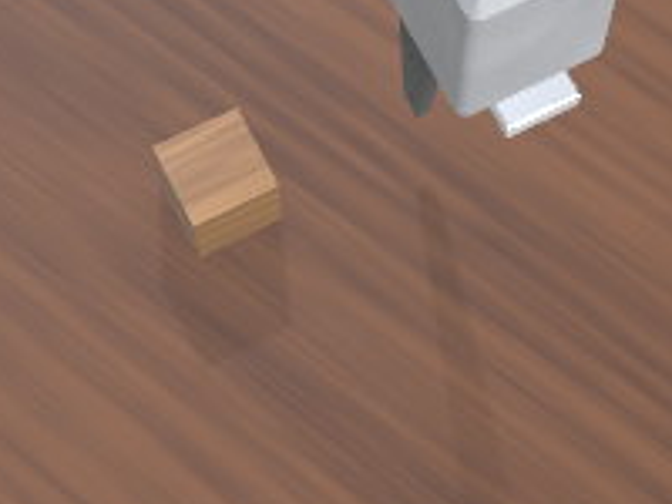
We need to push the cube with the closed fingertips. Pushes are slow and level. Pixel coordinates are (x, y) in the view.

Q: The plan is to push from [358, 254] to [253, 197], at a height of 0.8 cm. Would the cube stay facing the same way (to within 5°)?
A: No.
